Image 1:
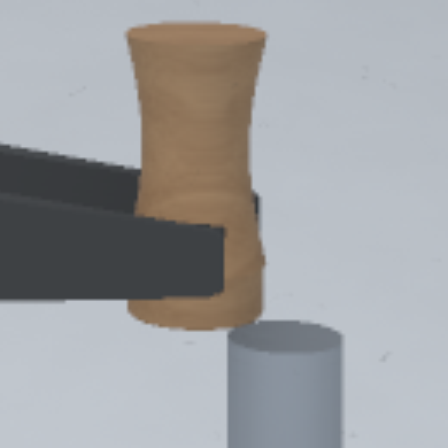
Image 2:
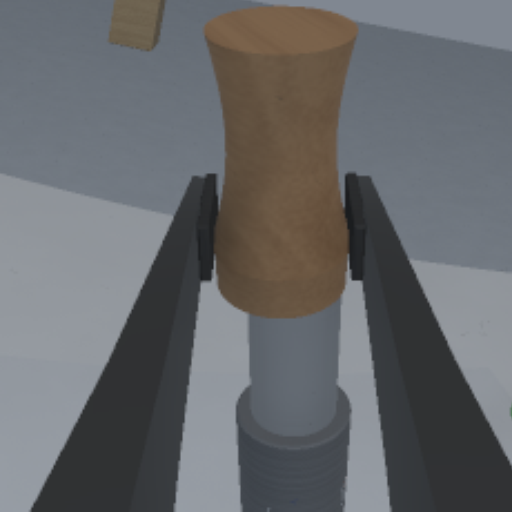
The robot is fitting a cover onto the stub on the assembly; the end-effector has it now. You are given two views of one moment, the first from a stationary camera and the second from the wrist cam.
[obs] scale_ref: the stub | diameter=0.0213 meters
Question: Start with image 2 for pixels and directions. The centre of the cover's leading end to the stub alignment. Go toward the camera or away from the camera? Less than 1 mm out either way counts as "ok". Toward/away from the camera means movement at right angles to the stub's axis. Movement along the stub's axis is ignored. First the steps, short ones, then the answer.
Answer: Image 2: leading end at (281, 280), stub at (294, 241)
Image 1: leading end at (195, 311), stub at (285, 336)
Let g be the gap along the axis, d the offset away from image 2's camera, and s the offset to the right in image 2
s ≈ -2.7 mm
In image 2 it looks -7.9 mm out along the axis: 0.84 g + 0.55 d = -7.9
In image 1 it looks -16.9 mm across the axis (right is positive): 0.98 d - 0.21 s = -16.9
Solving: g = 2.3 mm, d = -17.8 mm
Answer: Away
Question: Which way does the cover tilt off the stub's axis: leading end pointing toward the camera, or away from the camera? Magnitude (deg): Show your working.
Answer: Leading end at (281, 280)
50 mm back along its center line: (280, 42)
If it were straight, that would be at (280, 42)
The difference has a component of 0.0 px away from the camera
At about 1.91 px/mm, that's 0.0 / 1.91 = 0.0 mm
Its tail end leans asin(0.0 / 50) = 0° that way
Answer: 0 degrees
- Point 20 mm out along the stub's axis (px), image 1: (286, 229)
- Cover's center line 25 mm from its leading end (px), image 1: (195, 179)
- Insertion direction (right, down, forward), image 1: [0.00, 1.00, 0.05]
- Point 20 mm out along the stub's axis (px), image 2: (295, 160)
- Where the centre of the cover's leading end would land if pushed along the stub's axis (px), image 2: (281, 289)
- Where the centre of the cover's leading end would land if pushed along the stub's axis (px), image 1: (194, 323)
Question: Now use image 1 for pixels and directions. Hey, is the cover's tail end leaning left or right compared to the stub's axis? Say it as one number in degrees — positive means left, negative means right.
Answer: 0
